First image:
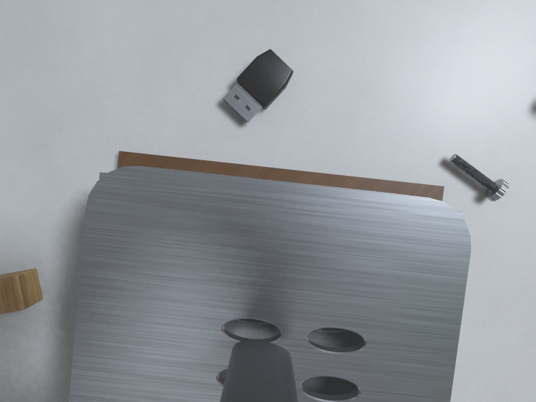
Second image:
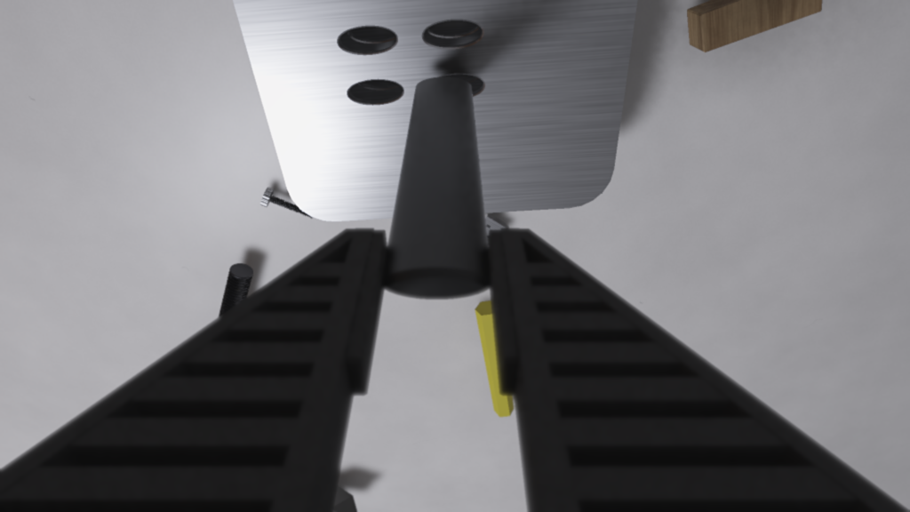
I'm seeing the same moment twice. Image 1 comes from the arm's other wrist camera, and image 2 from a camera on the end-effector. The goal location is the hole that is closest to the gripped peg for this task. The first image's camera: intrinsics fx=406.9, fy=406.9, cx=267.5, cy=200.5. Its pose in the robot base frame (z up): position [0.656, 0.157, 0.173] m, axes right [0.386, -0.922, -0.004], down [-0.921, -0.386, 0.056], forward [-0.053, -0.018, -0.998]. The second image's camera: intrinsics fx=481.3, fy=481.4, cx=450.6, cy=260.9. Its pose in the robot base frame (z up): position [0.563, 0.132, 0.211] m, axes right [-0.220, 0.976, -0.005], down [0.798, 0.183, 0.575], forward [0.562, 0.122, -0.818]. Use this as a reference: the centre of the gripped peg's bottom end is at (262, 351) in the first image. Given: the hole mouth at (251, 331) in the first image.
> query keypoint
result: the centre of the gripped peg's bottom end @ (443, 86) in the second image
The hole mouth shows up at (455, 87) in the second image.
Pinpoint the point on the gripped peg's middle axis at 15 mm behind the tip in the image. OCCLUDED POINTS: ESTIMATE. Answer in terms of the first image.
(261, 372)
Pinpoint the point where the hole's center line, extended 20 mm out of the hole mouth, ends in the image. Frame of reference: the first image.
(248, 358)
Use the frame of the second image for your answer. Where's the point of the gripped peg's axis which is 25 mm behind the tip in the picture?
(442, 115)
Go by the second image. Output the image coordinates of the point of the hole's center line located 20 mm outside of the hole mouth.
(456, 105)
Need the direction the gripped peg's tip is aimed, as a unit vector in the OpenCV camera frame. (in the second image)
[0.00, -0.62, 0.79]
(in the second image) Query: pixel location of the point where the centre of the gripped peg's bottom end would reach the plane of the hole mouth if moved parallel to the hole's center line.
(444, 79)
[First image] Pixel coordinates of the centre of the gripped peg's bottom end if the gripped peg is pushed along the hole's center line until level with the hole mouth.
(262, 340)
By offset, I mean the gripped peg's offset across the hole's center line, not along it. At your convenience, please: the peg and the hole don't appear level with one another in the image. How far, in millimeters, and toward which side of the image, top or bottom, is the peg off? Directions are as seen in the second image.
Toward the top, 2.3 mm
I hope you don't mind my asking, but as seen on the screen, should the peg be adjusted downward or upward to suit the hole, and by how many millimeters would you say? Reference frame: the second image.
Downward, 2.3 mm
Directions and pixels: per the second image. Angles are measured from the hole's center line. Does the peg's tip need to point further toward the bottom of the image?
Yes
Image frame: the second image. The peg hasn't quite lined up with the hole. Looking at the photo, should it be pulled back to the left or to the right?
It should be pulled back to the right.
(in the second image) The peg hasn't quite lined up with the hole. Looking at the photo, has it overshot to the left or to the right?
It has overshot to the left.
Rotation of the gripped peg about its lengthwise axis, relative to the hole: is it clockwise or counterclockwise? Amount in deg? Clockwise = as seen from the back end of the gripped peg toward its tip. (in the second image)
4 deg clockwise
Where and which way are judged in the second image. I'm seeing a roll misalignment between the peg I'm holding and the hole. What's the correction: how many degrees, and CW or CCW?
4° CCW
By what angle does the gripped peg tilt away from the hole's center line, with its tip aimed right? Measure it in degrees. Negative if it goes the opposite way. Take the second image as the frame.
0
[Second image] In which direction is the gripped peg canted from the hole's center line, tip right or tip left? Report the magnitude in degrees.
0 deg
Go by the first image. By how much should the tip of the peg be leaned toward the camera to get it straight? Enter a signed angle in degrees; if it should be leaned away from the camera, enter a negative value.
3°
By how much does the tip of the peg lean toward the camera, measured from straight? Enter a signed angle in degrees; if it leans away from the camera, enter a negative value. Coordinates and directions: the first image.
-3°
